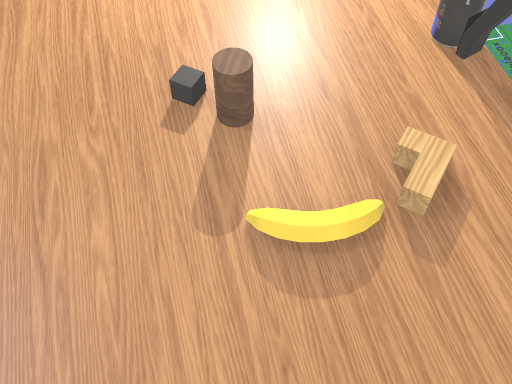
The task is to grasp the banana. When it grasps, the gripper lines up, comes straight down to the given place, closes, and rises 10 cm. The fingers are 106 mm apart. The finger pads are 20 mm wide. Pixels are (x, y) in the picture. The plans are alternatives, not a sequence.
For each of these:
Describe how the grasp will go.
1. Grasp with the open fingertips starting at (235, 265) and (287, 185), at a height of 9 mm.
It's held firmly, and lifts cleanly.
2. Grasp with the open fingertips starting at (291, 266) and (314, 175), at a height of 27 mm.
It slips out of the fingers as they lift.
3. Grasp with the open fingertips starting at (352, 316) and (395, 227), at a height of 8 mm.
The fingers miss it, and close on air.
